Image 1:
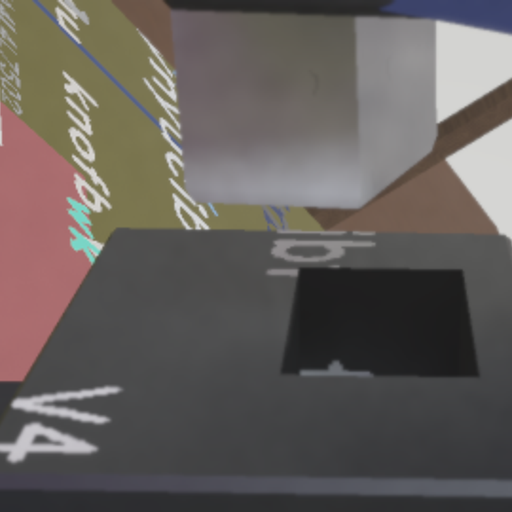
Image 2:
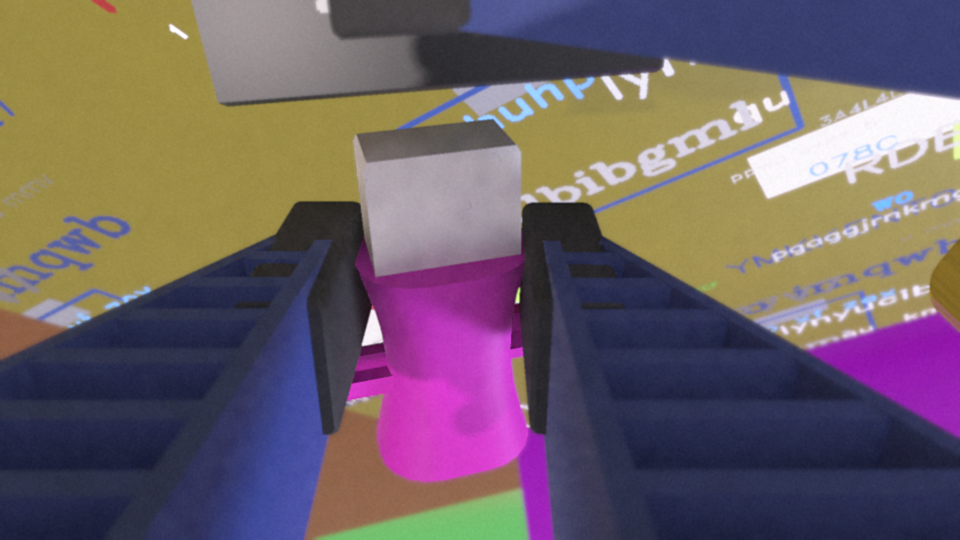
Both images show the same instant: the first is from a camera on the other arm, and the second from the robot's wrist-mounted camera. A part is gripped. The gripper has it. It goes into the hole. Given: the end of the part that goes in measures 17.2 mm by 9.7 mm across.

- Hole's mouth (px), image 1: [380, 316]
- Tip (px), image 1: [321, 174]
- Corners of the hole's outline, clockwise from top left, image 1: [298, 267], [463, 269], [480, 377], [279, 374]
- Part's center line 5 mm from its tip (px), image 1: [318, 85]
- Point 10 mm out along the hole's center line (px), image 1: [383, 152]
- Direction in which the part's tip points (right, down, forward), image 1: [0.02, 0.91, 0.42]
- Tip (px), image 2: [434, 139]
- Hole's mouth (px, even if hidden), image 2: [424, 68]
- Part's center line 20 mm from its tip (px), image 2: [443, 290]
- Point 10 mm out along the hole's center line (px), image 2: [436, 161]
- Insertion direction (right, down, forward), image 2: [-0.08, -0.88, -0.47]
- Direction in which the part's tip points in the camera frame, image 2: [-0.02, -0.86, -0.50]
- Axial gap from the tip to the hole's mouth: 8.6 mm
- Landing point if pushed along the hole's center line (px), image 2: [425, 61]
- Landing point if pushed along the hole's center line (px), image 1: [322, 314]

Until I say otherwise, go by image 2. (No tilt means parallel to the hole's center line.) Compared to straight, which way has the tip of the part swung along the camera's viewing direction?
Toward the camera

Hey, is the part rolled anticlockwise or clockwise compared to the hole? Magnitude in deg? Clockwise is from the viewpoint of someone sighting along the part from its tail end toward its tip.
Clockwise, 15°

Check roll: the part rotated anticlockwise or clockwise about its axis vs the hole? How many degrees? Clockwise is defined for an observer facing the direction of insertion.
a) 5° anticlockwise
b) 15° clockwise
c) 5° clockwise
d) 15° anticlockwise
b

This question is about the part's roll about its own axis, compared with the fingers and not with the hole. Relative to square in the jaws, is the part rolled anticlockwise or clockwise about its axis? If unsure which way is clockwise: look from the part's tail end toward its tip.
Clockwise

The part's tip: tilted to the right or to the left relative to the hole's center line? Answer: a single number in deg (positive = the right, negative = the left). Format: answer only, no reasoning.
3

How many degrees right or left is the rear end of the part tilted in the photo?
3° left.

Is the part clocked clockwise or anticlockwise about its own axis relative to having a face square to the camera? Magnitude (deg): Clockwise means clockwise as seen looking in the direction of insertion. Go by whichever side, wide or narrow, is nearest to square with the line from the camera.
Clockwise, 11°

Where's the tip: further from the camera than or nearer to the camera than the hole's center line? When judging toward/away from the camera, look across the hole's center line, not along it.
Further

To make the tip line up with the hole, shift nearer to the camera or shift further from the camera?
Nearer

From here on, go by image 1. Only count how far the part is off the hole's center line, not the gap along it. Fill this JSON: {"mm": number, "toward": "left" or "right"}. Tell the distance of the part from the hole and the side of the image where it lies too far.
{"mm": 3.6, "toward": "left"}

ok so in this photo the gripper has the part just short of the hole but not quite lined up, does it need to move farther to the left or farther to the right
farther to the right
